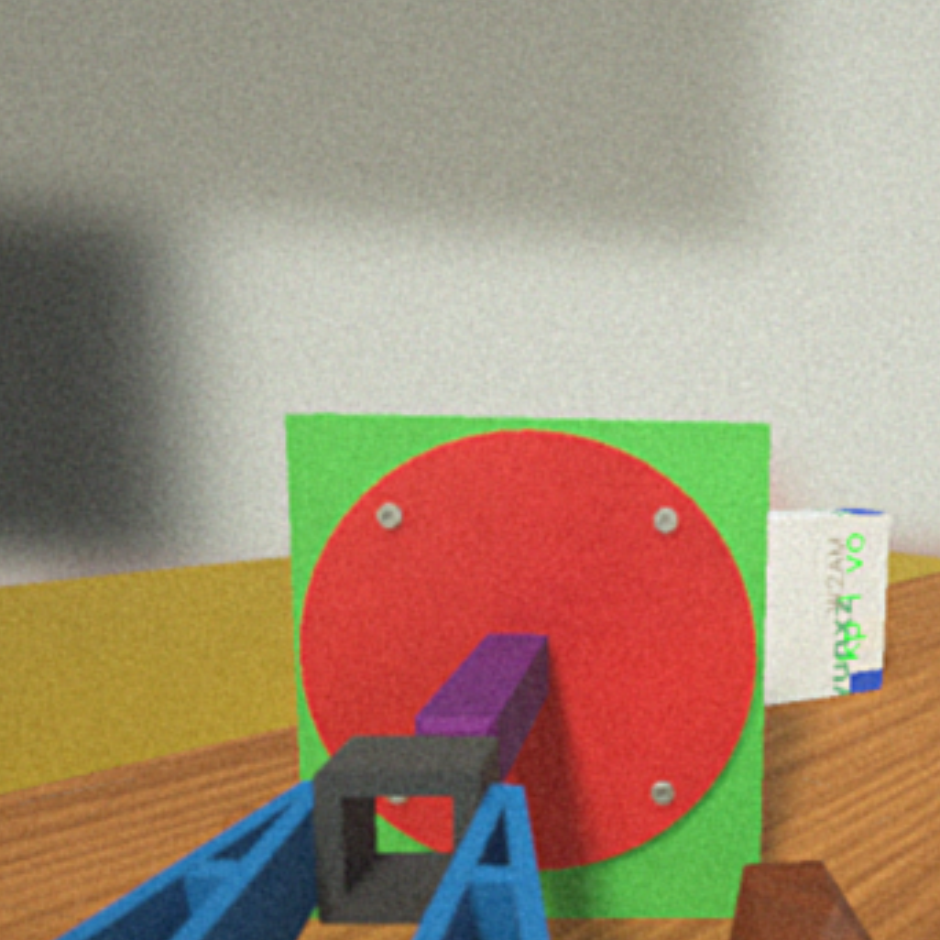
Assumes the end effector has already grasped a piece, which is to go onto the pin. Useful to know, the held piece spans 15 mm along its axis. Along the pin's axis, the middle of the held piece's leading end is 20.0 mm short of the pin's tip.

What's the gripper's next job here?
It's lined up and straight, so guide it straight on.
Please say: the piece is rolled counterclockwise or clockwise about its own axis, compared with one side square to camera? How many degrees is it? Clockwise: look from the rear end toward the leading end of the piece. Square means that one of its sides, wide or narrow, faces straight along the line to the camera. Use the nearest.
33° counterclockwise
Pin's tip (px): (454, 759)
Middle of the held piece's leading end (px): (426, 805)
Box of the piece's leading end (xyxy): [348, 734, 501, 875]
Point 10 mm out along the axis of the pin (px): (440, 781)
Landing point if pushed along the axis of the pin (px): (456, 759)
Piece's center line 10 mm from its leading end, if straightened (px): (407, 833)
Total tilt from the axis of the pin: 0°
